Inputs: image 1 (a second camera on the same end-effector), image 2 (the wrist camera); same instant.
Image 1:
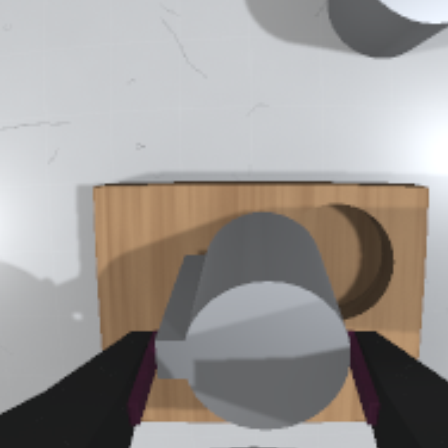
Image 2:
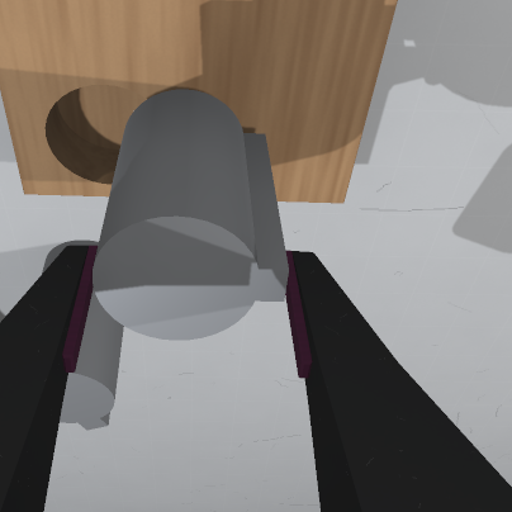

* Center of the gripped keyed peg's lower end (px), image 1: x=263, y=269
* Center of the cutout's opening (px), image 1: x=335, y=263
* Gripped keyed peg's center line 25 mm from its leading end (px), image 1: x=264, y=298
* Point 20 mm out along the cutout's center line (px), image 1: x=344, y=275
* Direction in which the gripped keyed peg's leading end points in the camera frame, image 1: [0.00, -0.36, 0.93]
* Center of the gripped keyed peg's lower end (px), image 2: x=183, y=145
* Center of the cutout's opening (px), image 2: x=108, y=138
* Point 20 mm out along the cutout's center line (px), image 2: x=100, y=179
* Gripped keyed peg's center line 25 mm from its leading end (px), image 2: x=181, y=190
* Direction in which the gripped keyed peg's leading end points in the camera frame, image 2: [0.01, -0.57, 0.82]
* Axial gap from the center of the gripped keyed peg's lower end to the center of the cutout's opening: 4.0 mm
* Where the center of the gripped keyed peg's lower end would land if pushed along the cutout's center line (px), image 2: x=184, y=137
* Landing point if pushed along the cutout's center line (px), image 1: x=262, y=266
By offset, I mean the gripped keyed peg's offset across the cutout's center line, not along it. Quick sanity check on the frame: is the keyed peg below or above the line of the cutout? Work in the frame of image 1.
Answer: Below
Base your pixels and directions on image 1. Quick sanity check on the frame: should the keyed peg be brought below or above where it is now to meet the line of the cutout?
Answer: Above
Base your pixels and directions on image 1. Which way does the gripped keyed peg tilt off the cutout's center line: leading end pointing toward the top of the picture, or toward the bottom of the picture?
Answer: Up
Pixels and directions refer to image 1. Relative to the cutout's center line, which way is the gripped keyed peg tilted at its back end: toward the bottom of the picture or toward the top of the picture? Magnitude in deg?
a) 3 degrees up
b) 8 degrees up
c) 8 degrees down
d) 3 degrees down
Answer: c
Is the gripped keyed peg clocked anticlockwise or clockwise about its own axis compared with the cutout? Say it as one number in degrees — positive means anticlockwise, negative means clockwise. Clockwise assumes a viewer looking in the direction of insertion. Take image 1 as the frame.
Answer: 0
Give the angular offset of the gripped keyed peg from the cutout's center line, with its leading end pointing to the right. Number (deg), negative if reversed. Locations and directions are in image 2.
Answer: +1
